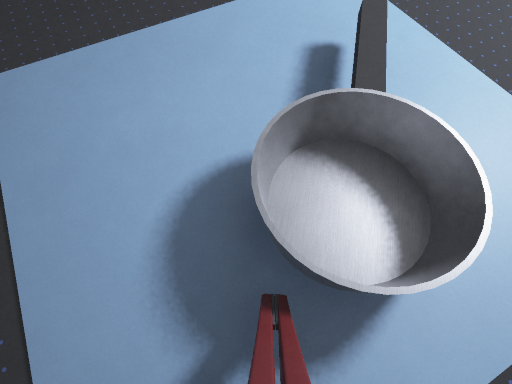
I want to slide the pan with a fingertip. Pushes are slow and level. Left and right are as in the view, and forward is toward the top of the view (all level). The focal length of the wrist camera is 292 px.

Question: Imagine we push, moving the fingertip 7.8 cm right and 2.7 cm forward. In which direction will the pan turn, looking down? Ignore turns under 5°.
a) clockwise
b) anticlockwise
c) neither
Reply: b
